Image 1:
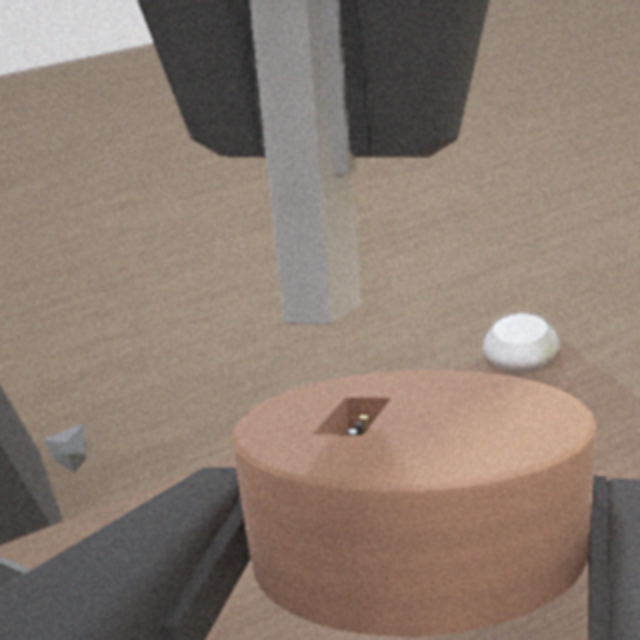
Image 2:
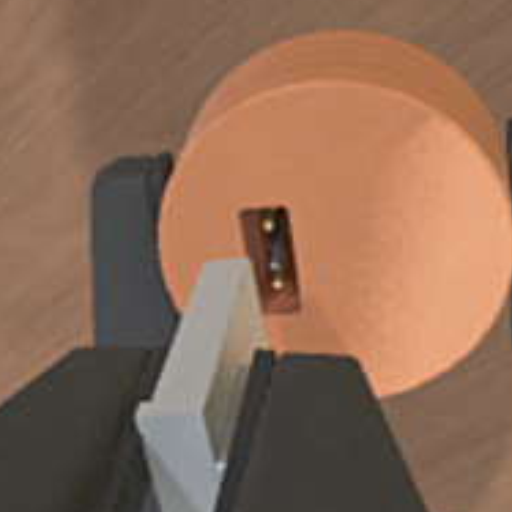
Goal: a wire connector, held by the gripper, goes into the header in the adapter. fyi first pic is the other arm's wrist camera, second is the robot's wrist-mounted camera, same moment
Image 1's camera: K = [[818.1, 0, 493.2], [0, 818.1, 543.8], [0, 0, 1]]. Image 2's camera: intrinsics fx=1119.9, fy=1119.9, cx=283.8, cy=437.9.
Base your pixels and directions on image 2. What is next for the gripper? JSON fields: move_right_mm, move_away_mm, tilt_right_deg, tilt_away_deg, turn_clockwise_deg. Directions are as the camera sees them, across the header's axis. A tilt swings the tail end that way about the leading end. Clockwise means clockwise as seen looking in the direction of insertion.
{"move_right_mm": 2.1, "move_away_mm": -0.8, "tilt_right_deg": 1, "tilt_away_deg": 2, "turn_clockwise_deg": 2}
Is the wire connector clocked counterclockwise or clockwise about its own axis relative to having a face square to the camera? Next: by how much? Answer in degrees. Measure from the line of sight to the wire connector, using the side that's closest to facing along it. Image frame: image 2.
25.0° counterclockwise
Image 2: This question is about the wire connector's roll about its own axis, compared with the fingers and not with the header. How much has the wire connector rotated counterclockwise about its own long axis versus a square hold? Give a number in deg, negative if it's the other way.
7.5
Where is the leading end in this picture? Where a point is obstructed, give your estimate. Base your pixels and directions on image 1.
(324, 315)
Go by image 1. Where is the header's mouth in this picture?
(354, 414)
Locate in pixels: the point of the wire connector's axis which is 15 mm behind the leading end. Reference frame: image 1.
(311, 158)
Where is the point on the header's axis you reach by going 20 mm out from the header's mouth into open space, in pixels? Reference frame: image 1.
(337, 223)
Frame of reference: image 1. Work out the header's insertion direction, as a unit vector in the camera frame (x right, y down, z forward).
[0.01, 0.89, 0.46]
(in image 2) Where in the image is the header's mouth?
(271, 262)
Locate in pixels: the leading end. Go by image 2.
(238, 314)
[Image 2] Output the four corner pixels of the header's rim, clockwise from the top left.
(237, 209), (288, 205), (303, 313), (255, 316)
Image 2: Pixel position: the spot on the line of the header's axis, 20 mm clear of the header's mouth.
(247, 362)
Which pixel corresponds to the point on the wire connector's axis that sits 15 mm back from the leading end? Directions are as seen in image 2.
(215, 392)
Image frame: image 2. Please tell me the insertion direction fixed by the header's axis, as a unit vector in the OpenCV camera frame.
[0.11, -0.61, 0.79]
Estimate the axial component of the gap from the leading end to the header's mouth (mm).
10.9
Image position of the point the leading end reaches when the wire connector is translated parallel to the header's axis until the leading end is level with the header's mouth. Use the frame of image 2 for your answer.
(251, 263)
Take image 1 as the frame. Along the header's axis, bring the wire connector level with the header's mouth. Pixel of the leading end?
(334, 414)
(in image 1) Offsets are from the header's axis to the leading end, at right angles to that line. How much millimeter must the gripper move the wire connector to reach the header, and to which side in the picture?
2.2 mm to the right
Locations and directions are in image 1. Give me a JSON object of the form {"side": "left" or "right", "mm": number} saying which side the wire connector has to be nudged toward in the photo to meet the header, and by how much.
{"side": "right", "mm": 2.2}
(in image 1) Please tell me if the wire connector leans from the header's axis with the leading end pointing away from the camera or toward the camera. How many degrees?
2.4° toward
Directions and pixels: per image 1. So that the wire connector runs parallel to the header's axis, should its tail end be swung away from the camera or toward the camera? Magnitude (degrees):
2.4° toward
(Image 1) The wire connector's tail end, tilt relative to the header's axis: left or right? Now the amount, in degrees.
0.9° right
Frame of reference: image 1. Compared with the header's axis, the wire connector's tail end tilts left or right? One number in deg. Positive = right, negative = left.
0.9
